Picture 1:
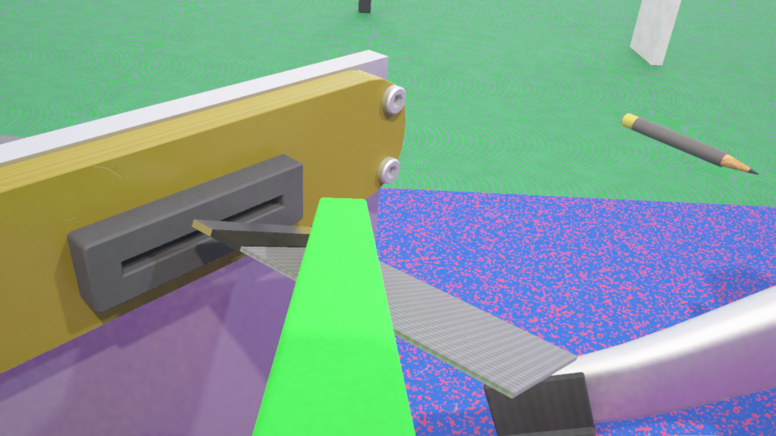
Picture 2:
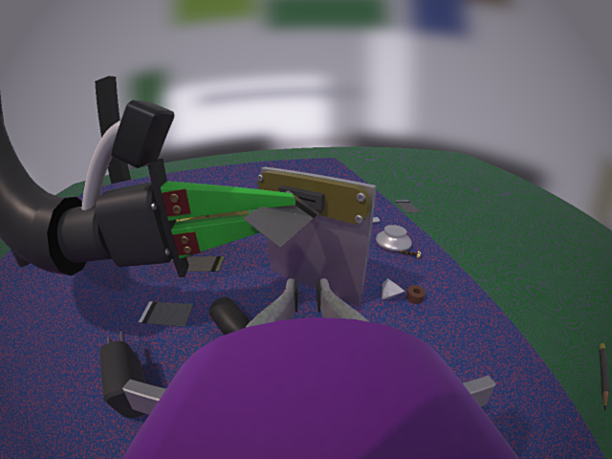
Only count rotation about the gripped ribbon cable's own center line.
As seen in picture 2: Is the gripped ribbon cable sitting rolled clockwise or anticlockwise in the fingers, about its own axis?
clockwise

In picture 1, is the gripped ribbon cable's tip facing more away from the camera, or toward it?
away

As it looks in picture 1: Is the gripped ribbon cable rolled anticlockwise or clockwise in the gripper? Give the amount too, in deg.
clockwise, 27°

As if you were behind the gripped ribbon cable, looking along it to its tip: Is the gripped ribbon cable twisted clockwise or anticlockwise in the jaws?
clockwise

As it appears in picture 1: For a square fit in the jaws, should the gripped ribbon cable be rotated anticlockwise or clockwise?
anticlockwise
